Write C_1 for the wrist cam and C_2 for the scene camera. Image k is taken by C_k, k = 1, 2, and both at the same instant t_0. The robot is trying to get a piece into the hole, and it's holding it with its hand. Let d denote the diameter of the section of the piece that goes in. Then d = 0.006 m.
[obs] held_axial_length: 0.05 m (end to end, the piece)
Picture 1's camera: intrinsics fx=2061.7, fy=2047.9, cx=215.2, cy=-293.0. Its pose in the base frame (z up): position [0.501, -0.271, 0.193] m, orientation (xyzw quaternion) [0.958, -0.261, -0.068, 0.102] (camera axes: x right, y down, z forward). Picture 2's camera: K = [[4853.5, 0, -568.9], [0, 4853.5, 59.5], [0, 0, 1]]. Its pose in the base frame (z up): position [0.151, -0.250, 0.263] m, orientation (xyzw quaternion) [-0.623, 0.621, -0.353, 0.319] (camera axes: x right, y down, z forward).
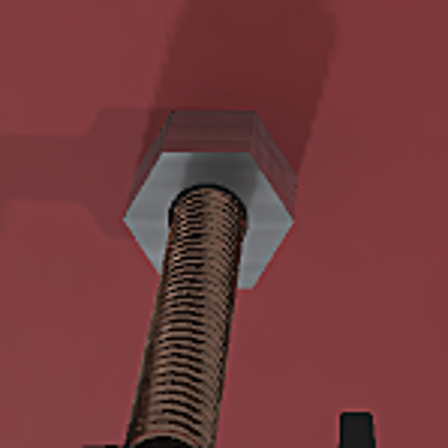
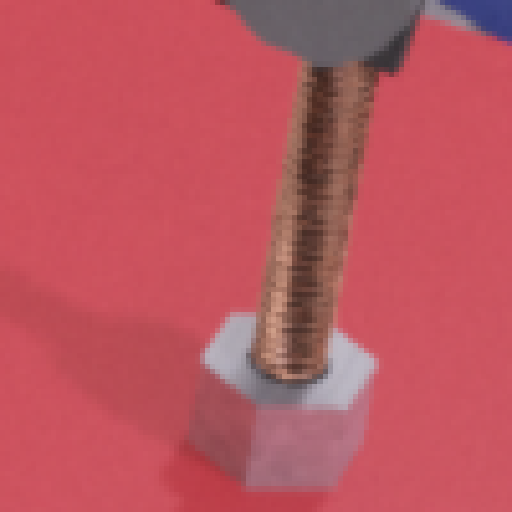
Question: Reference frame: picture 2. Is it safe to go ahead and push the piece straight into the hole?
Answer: Yes. It's lined up and straight, so slide it straight in.
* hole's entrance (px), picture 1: x=208, y=220
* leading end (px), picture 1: x=209, y=220
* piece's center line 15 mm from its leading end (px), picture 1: x=192, y=317
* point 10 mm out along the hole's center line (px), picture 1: x=197, y=282
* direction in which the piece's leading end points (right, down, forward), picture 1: [0.08, -0.23, 0.97]
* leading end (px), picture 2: x=288, y=358
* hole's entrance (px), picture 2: x=288, y=360
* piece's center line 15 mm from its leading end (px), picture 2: x=316, y=198
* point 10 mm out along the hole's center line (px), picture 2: x=307, y=255
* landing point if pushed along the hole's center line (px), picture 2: x=288, y=359
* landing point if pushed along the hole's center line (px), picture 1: x=209, y=219
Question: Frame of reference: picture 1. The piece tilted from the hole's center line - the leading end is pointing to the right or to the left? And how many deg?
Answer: 0°
